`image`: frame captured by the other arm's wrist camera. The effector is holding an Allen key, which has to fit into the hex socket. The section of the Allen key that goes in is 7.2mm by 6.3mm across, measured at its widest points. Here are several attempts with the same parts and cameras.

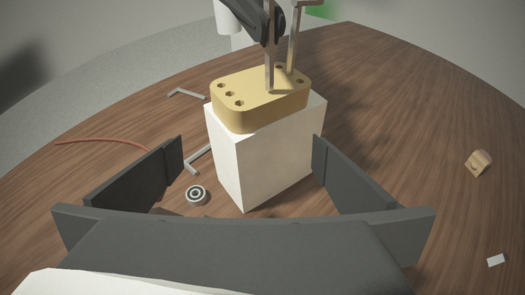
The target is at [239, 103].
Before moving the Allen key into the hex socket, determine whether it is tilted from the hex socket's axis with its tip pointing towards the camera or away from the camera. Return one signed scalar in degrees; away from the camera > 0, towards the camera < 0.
4
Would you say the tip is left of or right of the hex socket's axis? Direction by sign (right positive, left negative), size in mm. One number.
21.4
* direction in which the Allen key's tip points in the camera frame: [0.02, 0.61, 0.79]
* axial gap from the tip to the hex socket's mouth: 3.2 mm

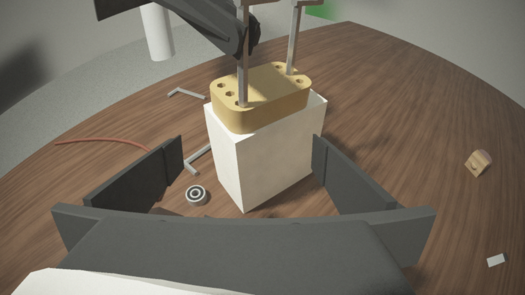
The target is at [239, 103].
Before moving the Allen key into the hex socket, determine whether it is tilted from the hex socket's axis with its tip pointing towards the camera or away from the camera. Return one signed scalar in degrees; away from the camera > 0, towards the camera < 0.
0
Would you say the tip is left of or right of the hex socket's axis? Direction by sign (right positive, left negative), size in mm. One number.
2.4
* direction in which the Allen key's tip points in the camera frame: [-0.04, 0.67, 0.74]
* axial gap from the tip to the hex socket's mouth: 0.5 mm

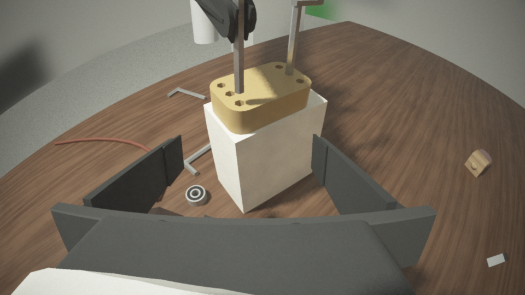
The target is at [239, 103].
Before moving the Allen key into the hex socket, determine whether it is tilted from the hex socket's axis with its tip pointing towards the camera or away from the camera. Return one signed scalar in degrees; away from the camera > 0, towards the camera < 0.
0
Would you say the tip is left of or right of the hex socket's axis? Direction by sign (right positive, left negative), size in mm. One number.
0.1
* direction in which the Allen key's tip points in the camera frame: [-0.04, 0.67, 0.74]
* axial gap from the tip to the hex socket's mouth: 9.9 mm

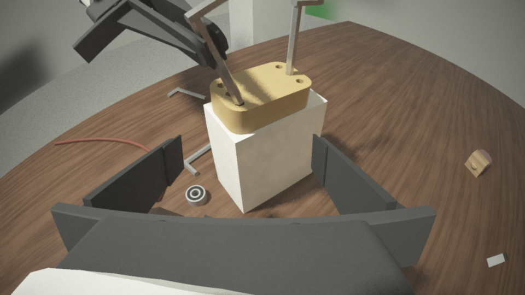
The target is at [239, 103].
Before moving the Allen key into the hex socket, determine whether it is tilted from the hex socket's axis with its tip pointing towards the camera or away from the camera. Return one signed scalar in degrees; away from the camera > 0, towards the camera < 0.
12
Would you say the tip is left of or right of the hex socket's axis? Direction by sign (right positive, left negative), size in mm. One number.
0.0
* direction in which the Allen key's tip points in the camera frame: [0.26, 0.47, 0.85]
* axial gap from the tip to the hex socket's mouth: 1.3 mm

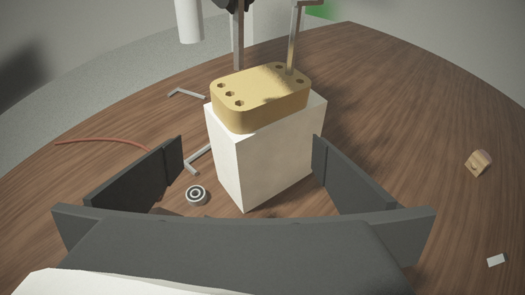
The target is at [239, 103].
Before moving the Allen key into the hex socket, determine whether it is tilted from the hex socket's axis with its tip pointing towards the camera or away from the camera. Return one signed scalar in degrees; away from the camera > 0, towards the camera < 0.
0
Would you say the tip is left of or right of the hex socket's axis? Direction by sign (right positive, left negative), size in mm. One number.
0.0
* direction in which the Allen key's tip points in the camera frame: [-0.04, 0.67, 0.74]
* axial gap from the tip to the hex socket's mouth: 28.0 mm
